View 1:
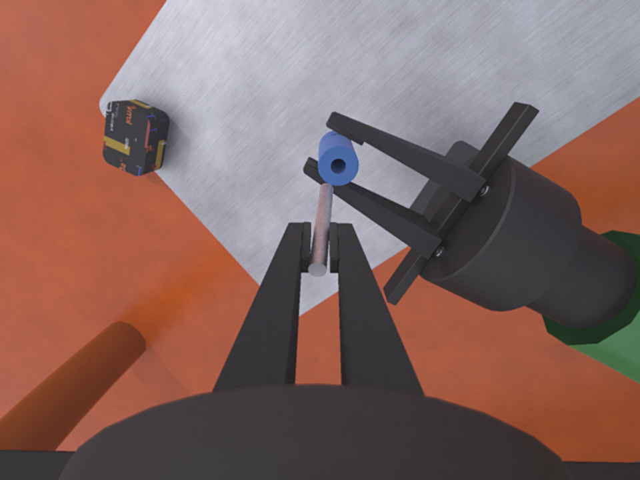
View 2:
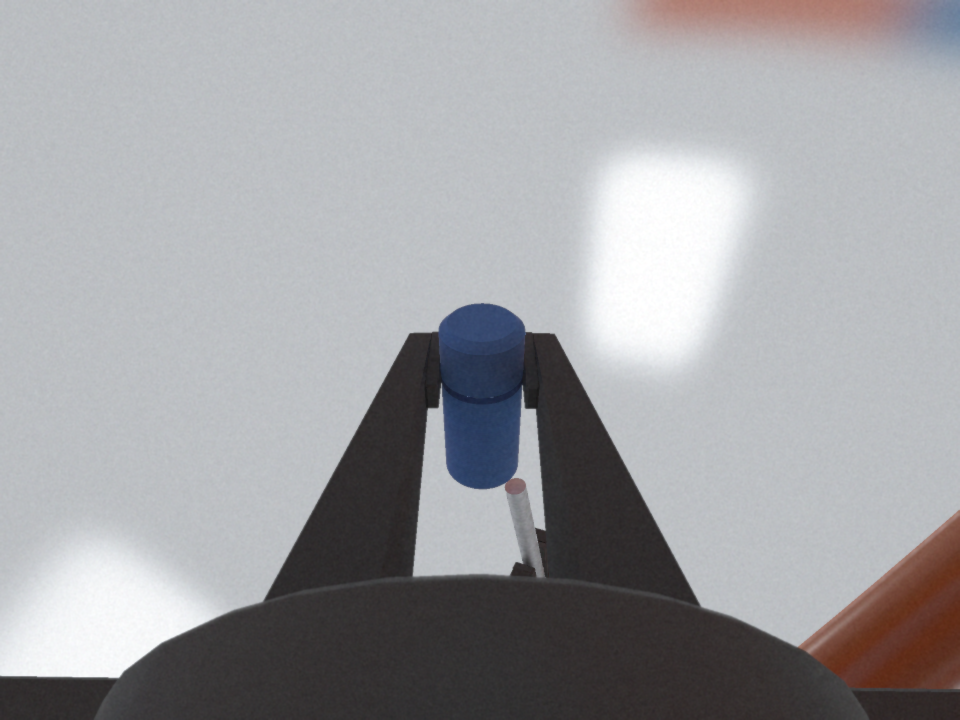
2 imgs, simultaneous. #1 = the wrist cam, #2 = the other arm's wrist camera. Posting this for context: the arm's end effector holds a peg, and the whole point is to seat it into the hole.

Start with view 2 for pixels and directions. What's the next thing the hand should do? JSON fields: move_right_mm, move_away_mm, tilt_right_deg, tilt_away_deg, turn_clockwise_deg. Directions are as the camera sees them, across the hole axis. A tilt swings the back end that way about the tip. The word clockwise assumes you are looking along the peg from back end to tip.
{"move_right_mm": -7.7, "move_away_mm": -1.5, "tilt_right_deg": -11, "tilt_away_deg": 1, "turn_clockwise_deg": 0}
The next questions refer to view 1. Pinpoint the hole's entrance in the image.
(338, 166)
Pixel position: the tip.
(326, 189)
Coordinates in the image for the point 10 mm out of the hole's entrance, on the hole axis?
(339, 173)
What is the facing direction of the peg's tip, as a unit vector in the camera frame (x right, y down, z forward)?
[0.08, -0.57, 0.82]
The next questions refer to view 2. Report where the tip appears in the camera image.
(515, 486)
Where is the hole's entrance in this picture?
(482, 462)
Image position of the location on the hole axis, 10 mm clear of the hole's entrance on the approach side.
(482, 491)
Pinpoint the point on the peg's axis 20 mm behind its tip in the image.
(527, 539)
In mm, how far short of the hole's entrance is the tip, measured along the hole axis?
9.4 mm
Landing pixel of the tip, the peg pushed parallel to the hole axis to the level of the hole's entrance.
(516, 458)
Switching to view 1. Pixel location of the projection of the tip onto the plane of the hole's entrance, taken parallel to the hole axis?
(326, 182)
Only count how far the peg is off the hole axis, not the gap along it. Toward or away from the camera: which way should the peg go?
Toward the camera
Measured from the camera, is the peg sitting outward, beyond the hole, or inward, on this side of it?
Outward
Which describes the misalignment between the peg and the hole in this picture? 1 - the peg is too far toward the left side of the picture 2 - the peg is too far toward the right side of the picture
1
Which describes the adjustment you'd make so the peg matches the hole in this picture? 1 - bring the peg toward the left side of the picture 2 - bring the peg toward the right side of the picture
2
